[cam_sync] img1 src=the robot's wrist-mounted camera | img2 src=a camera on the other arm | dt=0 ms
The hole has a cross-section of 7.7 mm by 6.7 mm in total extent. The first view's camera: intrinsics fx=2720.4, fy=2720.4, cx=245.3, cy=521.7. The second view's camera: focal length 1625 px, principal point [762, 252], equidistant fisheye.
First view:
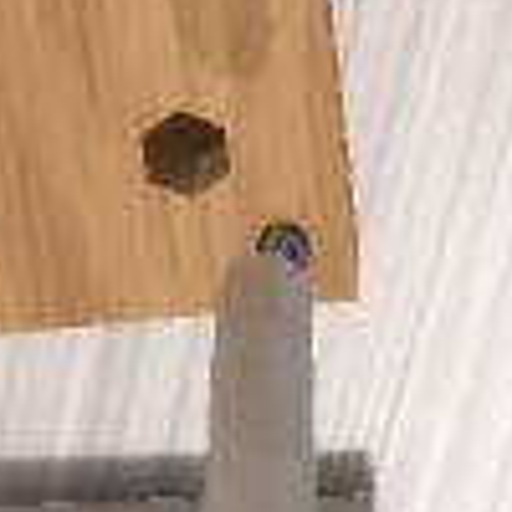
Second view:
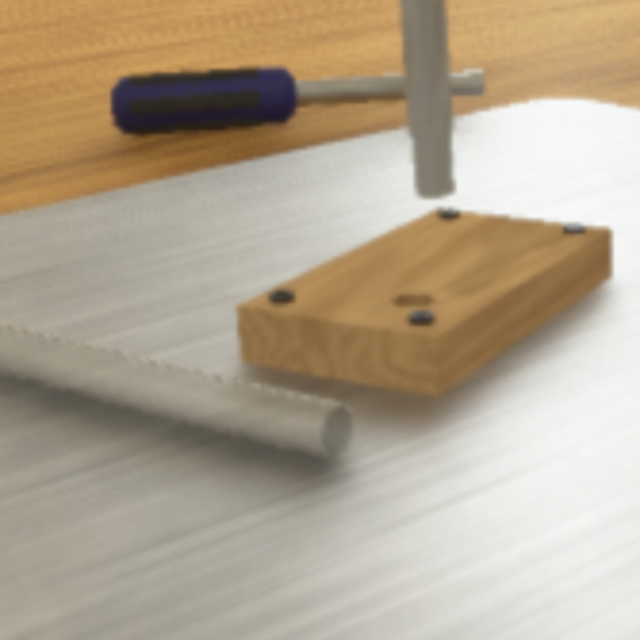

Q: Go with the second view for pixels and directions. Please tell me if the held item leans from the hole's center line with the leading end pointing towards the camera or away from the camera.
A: away

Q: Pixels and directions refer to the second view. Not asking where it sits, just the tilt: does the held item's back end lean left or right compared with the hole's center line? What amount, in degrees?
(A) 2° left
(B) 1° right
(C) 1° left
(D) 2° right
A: A

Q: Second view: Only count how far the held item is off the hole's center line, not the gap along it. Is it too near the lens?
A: Yes
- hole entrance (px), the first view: [185, 154]
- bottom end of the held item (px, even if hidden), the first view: [264, 287]
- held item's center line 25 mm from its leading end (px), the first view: [259, 488]
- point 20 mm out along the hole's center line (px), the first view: [169, 267]
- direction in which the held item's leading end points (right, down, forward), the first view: [0.02, -0.59, 0.80]
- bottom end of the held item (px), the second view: [435, 193]
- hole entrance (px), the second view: [413, 300]
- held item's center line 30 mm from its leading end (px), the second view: [423, 6]
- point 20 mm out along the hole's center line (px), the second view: [408, 181]
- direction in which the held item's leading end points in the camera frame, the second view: [0.00, 0.93, 0.37]
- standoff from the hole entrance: 19 mm
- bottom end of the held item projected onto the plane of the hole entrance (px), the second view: [439, 310]
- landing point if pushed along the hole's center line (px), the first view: [272, 177]

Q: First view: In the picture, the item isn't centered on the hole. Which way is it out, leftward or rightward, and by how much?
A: Rightward, 7 mm

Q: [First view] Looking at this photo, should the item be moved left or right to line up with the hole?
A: It should be moved left.
